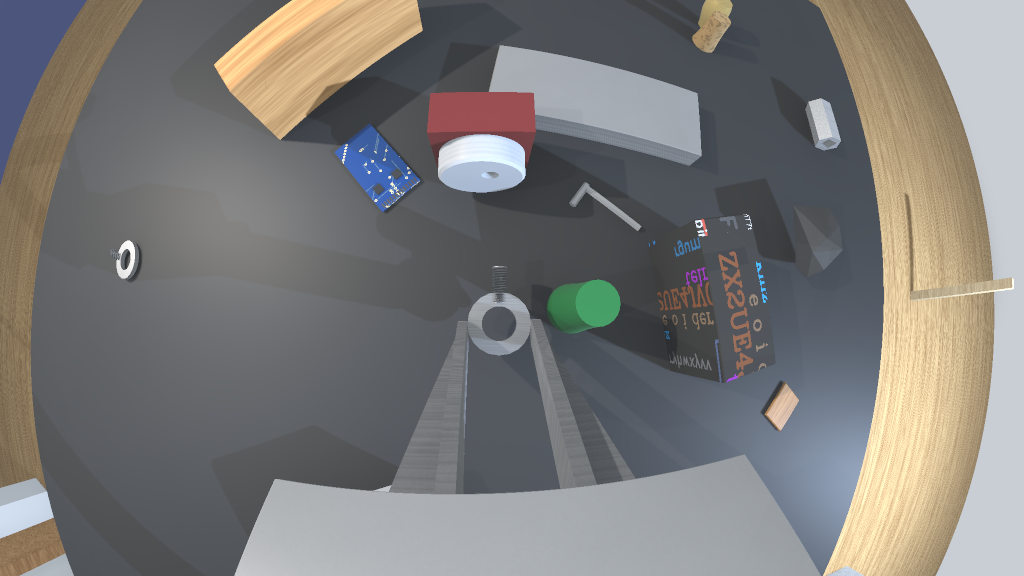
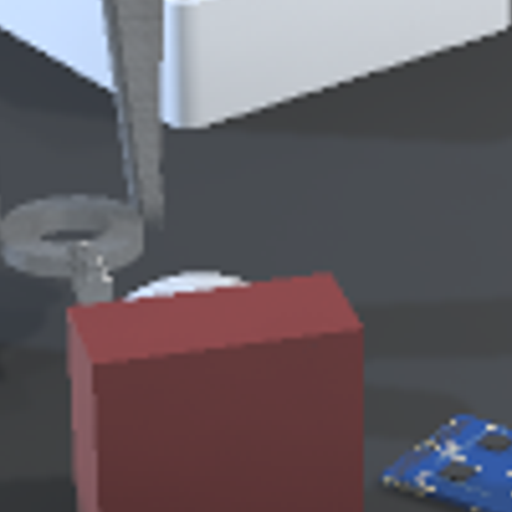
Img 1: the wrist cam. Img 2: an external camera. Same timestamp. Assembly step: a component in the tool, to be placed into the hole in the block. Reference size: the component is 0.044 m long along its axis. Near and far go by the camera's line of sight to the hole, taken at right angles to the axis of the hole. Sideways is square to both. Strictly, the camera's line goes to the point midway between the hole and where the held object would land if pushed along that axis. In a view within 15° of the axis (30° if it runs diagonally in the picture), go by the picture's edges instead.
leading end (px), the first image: [499, 266]
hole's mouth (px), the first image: [490, 175]
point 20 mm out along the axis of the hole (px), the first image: [490, 212]
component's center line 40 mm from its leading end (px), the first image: [499, 347]
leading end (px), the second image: [95, 293]
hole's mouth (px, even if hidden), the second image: [164, 358]
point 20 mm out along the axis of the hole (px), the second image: [142, 312]
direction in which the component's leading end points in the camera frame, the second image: [0.20, 0.43, -0.88]
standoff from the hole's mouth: 45.9 mm
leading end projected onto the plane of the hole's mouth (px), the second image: [143, 398]
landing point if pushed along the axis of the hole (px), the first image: [498, 181]
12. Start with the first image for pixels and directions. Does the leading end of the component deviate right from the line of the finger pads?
yes
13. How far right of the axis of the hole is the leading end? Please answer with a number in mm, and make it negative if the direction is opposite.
+4.3
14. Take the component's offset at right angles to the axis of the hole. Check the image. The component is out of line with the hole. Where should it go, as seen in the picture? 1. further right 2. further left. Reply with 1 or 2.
2
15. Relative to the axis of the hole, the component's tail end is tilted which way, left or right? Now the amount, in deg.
left, 1°
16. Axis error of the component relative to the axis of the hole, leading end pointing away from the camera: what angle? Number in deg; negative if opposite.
-1
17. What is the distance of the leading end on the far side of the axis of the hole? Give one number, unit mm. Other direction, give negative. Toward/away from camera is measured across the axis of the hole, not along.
+8.2
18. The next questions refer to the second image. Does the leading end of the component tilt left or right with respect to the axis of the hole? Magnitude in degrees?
left, 1°
